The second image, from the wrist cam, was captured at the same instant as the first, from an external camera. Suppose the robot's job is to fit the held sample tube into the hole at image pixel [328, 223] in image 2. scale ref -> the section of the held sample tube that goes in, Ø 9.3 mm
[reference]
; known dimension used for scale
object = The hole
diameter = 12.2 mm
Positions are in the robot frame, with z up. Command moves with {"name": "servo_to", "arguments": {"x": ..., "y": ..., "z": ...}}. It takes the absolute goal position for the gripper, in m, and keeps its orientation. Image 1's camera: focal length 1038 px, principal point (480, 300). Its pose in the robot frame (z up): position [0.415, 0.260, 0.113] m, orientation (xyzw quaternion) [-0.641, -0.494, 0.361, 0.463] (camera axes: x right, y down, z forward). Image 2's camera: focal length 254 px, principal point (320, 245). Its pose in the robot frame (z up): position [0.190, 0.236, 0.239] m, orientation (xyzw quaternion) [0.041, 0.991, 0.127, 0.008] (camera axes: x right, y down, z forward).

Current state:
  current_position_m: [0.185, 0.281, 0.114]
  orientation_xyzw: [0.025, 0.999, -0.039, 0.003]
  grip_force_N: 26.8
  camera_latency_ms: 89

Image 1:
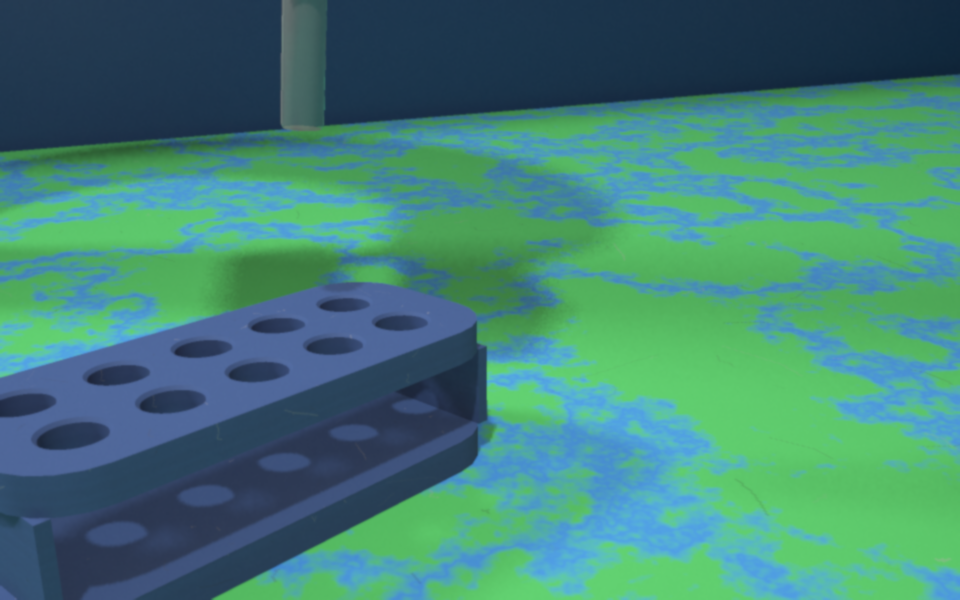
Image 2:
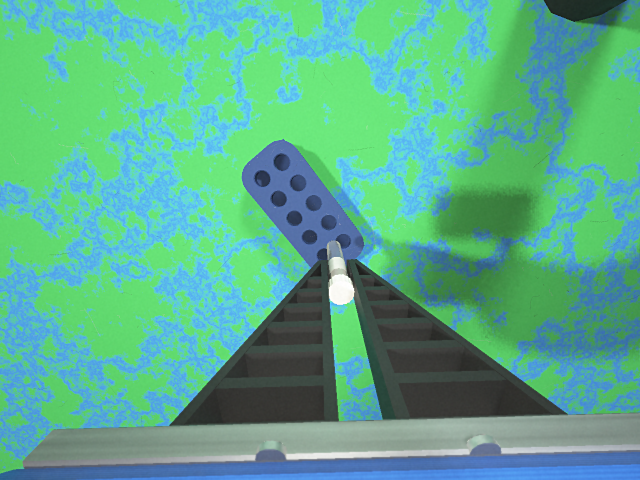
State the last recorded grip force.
26.8 N

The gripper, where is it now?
[0.185, 0.281, 0.114]

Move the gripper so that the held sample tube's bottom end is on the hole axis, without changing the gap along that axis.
{"name": "servo_to", "arguments": {"x": 0.186, "y": 0.273, "z": 0.114}}
